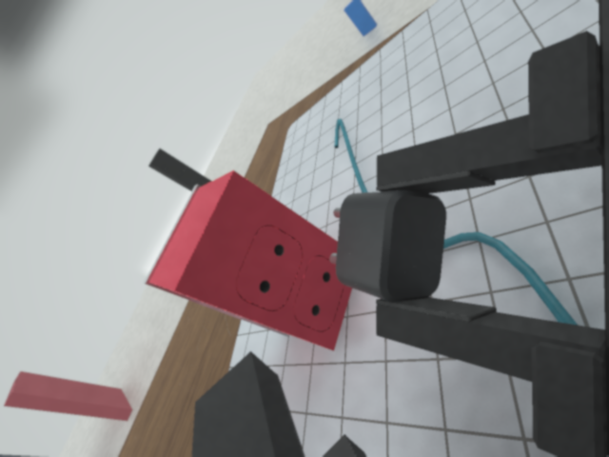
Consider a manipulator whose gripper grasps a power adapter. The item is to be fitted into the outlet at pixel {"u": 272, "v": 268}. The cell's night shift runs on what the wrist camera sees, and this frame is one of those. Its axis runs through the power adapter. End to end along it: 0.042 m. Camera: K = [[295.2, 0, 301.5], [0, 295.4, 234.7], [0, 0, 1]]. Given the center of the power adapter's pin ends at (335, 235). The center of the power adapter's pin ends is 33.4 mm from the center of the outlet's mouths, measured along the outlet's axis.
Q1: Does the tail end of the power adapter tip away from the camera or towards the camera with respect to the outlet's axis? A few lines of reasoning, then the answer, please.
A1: Tip at (335, 235)
30 mm back along its center line: (388, 243)
If it were straight, that would be at (397, 230)
The difference has a component of 7.7 px towards the camera
At about 1.81 px/mm, that's 7.7 / 1.81 = 4.3 mm
Its tail end leans asin(4.3 / 30) = 8° that way, so its tip points away from the camera
Final answer: Towards
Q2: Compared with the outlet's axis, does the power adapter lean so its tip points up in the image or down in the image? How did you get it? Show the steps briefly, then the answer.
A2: Tip at (335, 235)
30 mm back along its center line: (388, 243)
If it were straight, that would be at (397, 230)
The difference has a component of 12.8 px down in the image
At about 3.01 px/mm, that's 12.8 / 3.01 = 4.3 mm
Its tail end leans asin(4.3 / 30) = 8° that way, so its tip points up in the image
Final answer: Up
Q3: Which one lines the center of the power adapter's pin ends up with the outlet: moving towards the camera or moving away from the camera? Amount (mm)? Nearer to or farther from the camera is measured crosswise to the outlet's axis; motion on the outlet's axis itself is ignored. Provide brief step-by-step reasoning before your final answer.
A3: Tip at (335, 235), outlet at (272, 268)
Gap along the axis ≈ 33.4 mm
Pushed straight in, it lands at (288, 239)
Its miss has a component of 16.5 px away from the camera
Scale that way ≈ 1.69 px/mm
Offset = 16.5 / 1.69 = 9.8 mm
Final answer: Towards, 9.8 mm
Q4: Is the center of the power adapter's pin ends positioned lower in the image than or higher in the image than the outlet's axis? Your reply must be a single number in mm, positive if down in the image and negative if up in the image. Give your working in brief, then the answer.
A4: Tip at (335, 235), outlet at (272, 268)
Gap along the axis ≈ 33.4 mm
Pushed straight in, it lands at (288, 239)
Its miss has a component of 28.8 px up in the image
Scale that way ≈ 2.03 px/mm
Offset = 28.8 / 2.03 = 14.2 mm
Final answer: -14.2
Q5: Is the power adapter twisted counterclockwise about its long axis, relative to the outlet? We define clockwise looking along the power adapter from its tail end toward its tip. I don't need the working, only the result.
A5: Yes
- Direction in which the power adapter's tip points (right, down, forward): [-0.49, -0.09, 0.87]
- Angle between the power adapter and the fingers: 11 degrees
